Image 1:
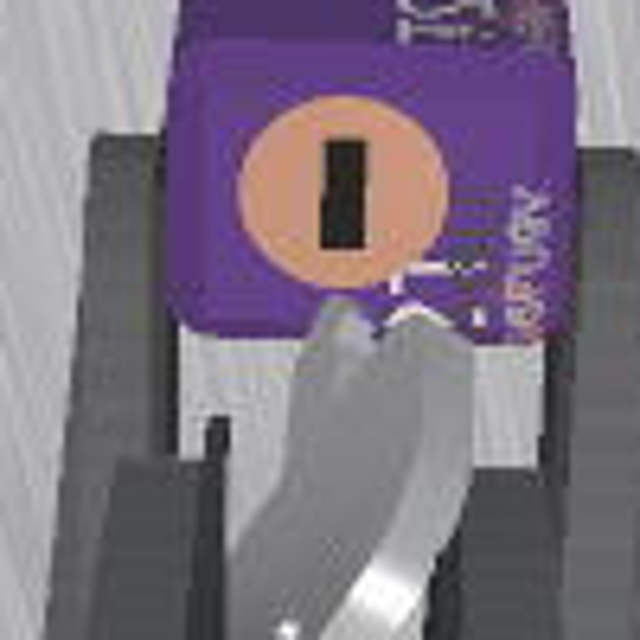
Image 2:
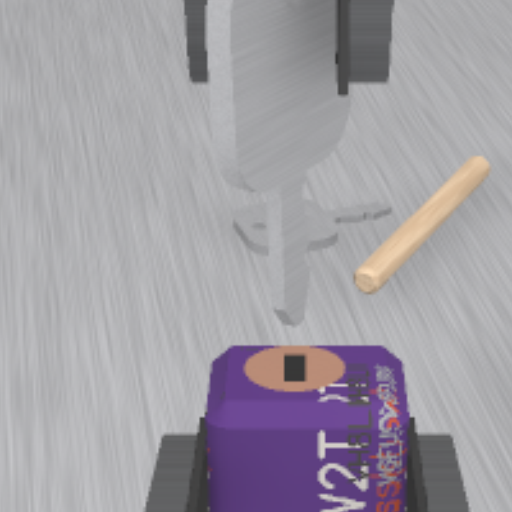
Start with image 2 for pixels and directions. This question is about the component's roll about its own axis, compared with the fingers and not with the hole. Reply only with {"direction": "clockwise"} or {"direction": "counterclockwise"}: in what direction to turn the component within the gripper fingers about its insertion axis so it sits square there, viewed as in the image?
{"direction": "counterclockwise"}
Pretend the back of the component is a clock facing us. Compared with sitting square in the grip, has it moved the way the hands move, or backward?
It has moved the way the hands move, 30°.
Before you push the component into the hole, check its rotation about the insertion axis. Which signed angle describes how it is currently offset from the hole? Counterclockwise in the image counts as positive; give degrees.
-30°
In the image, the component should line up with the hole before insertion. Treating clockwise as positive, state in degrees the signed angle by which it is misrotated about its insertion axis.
+30°
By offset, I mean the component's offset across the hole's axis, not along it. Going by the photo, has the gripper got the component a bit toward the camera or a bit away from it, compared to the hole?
A bit toward the camera, 4 mm.
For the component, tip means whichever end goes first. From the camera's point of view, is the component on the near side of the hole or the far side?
The near side.
